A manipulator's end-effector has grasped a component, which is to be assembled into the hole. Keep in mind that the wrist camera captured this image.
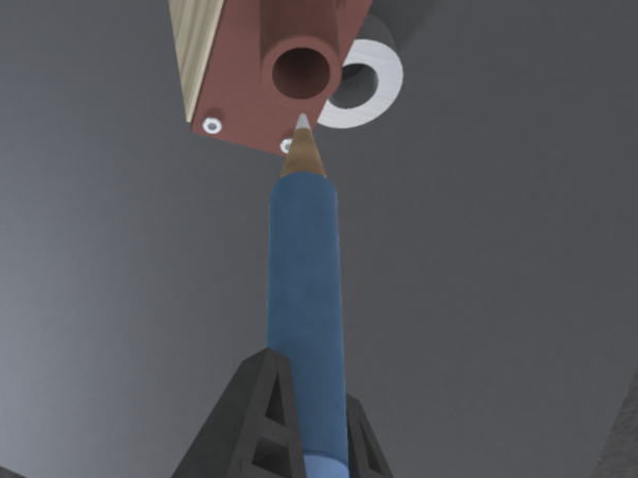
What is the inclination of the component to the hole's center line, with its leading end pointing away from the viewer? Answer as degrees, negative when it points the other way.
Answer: 2
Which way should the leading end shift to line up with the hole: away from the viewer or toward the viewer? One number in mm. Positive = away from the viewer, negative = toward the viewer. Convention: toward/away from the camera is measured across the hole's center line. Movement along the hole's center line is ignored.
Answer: 2.7
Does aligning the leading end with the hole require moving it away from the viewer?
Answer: Yes
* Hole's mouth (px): (301,74)
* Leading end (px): (302,116)
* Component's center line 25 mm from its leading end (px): (303,196)
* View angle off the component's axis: 37°
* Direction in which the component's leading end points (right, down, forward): [-0.01, -0.86, 0.51]
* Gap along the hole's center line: 18.0 mm
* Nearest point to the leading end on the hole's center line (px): (304,126)
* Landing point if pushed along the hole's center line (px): (299,64)
